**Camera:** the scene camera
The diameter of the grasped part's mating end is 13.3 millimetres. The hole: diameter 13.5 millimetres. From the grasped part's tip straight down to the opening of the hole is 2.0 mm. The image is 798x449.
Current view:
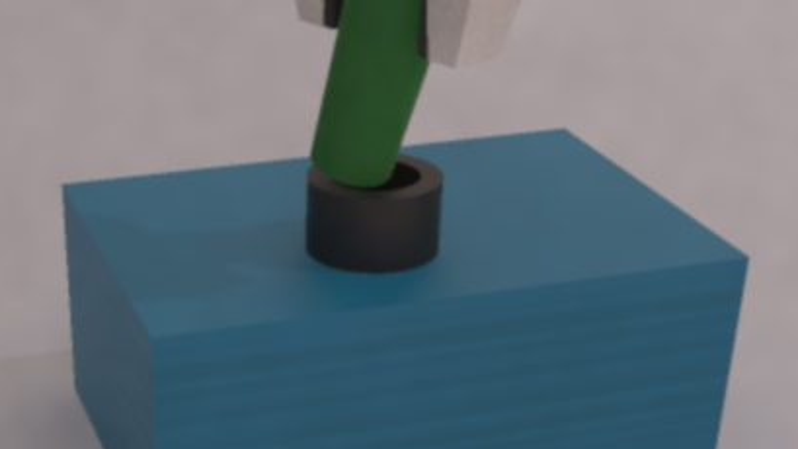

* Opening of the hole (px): (374, 174)
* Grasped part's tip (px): (351, 162)
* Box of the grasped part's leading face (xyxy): [310, 138, 391, 186]
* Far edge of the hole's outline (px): (375, 158)
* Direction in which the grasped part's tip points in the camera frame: [-0.18, 0.68, 0.71]
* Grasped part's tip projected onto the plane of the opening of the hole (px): (350, 175)
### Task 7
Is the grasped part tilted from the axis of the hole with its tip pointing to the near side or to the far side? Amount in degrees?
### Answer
Far side, 13°
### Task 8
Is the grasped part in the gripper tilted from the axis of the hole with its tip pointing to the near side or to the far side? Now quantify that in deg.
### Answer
Far side, 13°
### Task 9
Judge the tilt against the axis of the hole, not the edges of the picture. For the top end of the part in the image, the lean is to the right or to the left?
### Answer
right
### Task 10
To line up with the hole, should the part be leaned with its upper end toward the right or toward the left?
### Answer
Its upper end should be leaned toward the left.
